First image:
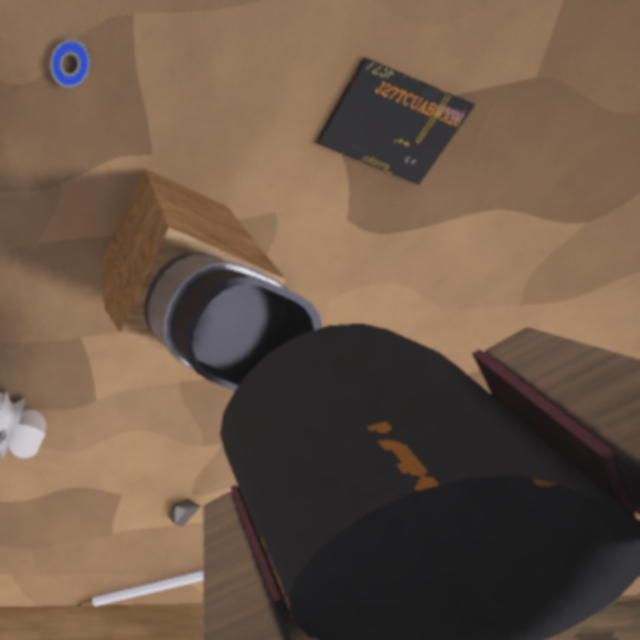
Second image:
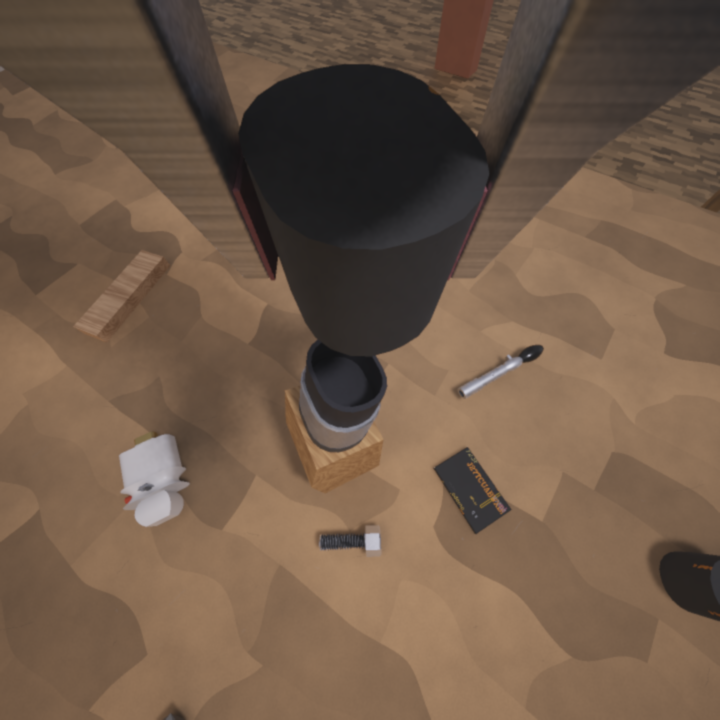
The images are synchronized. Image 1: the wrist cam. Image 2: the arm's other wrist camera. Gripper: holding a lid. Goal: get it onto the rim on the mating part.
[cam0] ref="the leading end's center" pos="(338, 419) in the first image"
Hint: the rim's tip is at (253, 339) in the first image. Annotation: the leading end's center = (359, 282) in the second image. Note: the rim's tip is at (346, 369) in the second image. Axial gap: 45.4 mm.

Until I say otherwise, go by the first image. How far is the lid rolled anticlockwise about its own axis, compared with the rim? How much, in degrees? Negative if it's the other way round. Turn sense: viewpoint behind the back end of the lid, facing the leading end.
0
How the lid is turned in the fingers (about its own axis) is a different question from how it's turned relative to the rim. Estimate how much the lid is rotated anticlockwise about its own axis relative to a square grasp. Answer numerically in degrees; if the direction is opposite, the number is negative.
25
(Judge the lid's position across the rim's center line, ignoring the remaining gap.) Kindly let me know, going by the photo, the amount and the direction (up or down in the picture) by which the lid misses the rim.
Down, 3 mm
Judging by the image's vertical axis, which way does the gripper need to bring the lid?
Up
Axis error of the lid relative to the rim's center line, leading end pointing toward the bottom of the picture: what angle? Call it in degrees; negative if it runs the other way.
-14
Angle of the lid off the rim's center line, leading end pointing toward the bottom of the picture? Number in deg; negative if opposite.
-14
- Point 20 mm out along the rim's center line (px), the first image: (288, 361)
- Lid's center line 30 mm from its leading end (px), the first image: (436, 556)
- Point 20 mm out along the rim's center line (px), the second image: (356, 338)
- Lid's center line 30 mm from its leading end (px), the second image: (359, 171)
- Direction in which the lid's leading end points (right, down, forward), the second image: [0.00, 0.37, 0.93]
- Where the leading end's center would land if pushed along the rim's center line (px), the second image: (337, 371)
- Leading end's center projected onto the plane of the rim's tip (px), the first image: (244, 352)
